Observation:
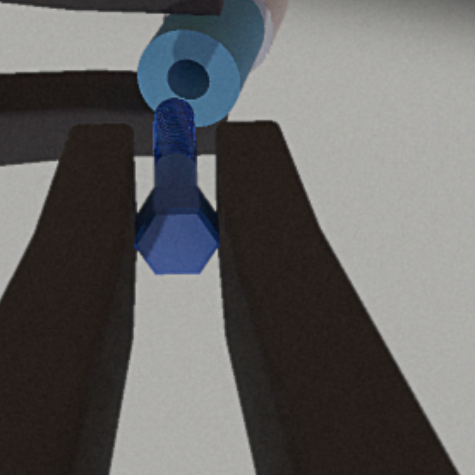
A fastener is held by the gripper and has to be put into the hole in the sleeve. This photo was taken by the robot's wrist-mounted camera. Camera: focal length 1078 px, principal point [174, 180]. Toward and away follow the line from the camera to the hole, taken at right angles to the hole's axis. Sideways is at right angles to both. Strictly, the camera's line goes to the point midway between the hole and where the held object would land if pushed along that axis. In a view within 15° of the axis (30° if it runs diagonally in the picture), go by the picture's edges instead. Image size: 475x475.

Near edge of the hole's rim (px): [197, 62]
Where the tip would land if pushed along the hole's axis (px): [188, 89]
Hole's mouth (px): [188, 79]
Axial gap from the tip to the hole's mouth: 9.0 mm
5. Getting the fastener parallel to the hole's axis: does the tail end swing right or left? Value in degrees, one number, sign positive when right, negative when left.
-13
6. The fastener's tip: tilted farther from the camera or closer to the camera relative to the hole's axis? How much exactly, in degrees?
7 degrees farther
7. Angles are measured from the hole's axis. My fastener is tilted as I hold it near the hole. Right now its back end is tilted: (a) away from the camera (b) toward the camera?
b
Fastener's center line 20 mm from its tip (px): [175, 182]
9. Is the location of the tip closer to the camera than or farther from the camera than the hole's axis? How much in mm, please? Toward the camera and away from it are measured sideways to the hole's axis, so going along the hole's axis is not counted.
1.5 mm farther
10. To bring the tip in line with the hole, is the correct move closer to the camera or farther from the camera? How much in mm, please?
1.5 mm closer
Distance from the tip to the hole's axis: 1.7 mm
